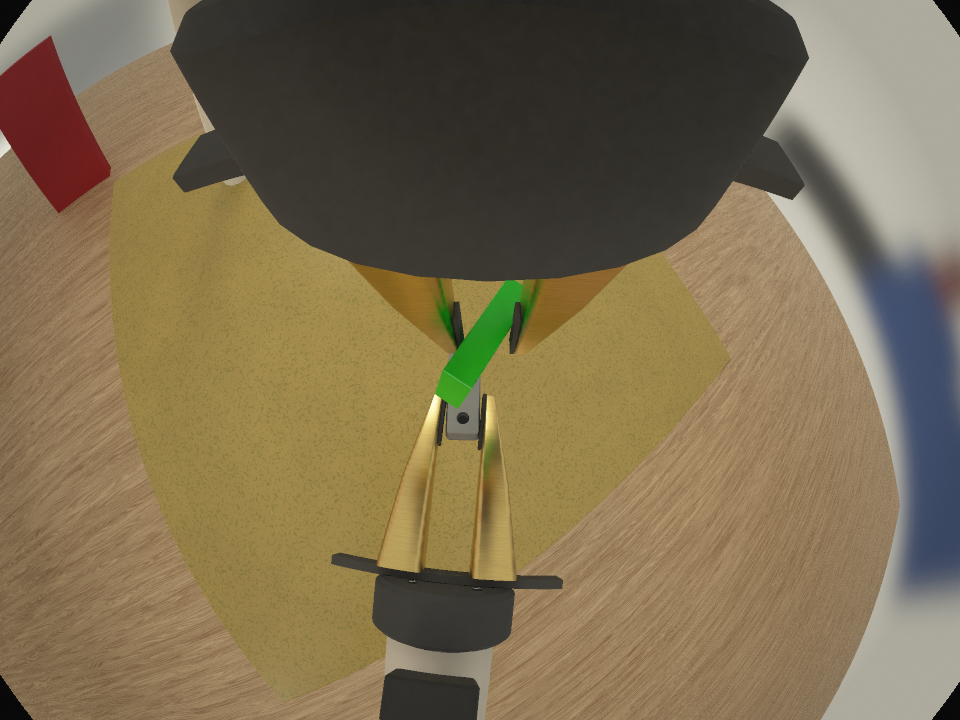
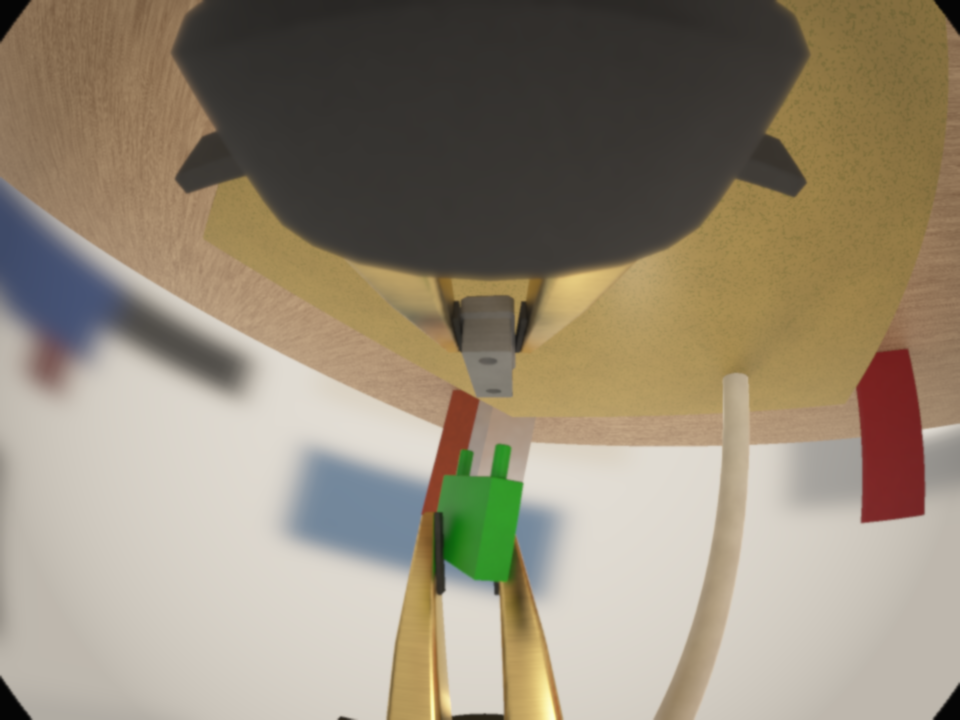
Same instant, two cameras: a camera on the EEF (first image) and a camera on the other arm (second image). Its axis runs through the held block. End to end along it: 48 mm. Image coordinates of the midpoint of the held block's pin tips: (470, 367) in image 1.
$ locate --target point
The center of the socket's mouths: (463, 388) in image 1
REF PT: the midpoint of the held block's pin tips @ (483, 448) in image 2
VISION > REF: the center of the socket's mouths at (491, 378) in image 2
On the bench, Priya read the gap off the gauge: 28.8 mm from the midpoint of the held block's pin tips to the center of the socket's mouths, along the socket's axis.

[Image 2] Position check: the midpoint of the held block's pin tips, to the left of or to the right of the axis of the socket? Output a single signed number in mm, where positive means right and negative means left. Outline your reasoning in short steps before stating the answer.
Leading end at (483, 448), socket at (491, 378)
Gap along the axis ≈ 28.8 mm
Pushed straight in, it lands at (485, 381)
Its miss has a component of 5.7 px left
Scale that way ≈ 2.37 px/mm
Offset = 5.7 / 2.37 = 2.4 mm
So: -2.4

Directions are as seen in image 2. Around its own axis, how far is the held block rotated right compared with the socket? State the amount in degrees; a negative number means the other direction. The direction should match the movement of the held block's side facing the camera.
+30

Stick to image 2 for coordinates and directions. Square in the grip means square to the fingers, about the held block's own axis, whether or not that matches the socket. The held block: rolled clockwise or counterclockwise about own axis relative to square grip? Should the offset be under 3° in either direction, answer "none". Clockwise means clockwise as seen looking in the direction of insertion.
Clockwise

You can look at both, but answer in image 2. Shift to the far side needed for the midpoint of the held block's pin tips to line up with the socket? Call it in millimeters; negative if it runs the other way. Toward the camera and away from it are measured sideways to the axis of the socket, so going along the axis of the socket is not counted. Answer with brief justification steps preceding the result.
Image 2: leading end at (483, 448), socket at (491, 378)
Image 1: leading end at (470, 367), socket at (463, 388)
Let g be the gap along the axis, d the offset away from image 2's camera, and s the offset to the right in image 2
s ≈ -2.4 mm
In image 2 it looks 28.3 mm out along the axis: 0.93 g + 0.36 d = 28.3
In image 1 it looks 10.8 mm out along the axis: 0.25 g + 0.96 d + 0.08 s = 10.8
Solving: g = 28.9 mm, d = 3.9 mm
So: -3.9

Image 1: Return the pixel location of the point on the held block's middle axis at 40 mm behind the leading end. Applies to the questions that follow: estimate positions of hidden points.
(487, 335)

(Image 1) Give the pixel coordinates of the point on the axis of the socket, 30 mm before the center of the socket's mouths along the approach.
(464, 373)

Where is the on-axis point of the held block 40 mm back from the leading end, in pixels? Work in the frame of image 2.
(466, 545)

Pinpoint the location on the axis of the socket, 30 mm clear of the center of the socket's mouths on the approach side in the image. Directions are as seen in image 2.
(489, 449)

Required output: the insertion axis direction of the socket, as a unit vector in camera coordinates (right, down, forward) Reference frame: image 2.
[0.02, -0.91, 0.41]

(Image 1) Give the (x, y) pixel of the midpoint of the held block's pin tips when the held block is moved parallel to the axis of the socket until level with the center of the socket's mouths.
(468, 382)
